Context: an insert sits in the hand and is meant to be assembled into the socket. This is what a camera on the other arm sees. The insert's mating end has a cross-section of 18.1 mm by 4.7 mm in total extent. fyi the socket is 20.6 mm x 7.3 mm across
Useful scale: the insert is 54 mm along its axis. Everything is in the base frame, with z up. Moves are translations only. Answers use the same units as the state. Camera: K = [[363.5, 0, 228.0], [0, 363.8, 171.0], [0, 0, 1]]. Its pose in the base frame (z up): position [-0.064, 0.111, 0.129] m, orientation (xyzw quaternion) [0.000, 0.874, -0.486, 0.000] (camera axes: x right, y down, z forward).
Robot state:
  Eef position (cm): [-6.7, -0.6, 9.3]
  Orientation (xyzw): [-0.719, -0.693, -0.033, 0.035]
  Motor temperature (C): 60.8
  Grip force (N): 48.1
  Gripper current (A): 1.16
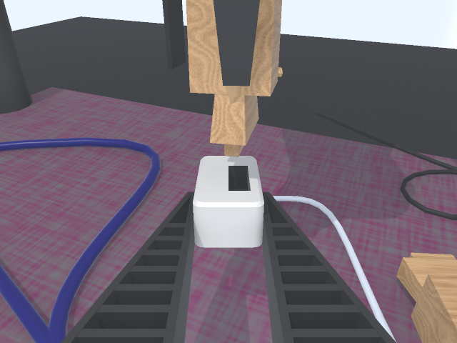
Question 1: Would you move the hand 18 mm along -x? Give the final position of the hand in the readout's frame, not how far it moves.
[-8.5, -0.6, 9.3]
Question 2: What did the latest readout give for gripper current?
1.16 A
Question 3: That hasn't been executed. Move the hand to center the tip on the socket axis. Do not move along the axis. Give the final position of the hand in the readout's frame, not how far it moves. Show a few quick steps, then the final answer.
Now at [-6.7, -0.6, 9.3]
Move by [-0.1, 0.5, 0.1]
x: -6.7 - 0.1 = -6.8
y: -0.6 + 0.5 = -0.1
z: 9.3 + 0.1 = 9.4
So: [-6.8, -0.1, 9.4]
